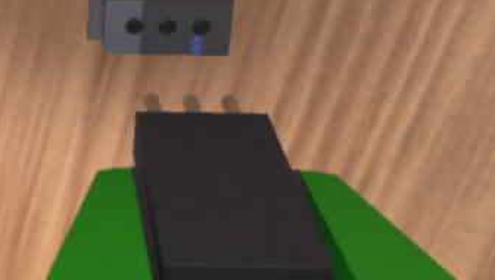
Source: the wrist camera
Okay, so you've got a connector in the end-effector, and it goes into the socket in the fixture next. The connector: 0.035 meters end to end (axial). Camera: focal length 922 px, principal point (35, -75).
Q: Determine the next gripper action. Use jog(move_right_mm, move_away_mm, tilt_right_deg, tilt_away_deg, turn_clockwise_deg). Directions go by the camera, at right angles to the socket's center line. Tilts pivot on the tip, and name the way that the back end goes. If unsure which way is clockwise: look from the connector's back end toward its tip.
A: jog(-0.2, -0.1, 0, 0, 0)

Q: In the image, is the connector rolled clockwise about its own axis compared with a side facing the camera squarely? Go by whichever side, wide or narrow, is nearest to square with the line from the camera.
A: Yes

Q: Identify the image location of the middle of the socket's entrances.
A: (167, 28)

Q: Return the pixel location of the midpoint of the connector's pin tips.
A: (189, 100)

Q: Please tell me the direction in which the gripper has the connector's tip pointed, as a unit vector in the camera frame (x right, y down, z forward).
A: [0.00, -0.35, 0.94]

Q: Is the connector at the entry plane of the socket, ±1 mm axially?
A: No

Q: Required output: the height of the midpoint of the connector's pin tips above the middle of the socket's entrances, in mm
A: 21.1

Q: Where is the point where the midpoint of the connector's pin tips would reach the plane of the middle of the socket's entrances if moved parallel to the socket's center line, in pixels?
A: (169, 28)
